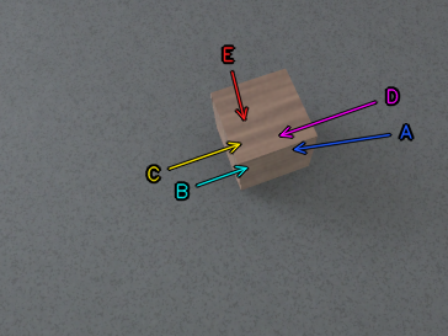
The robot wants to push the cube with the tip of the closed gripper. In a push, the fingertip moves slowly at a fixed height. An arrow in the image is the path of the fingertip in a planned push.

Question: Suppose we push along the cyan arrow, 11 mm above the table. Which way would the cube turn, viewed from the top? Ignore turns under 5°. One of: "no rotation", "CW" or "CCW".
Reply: CCW
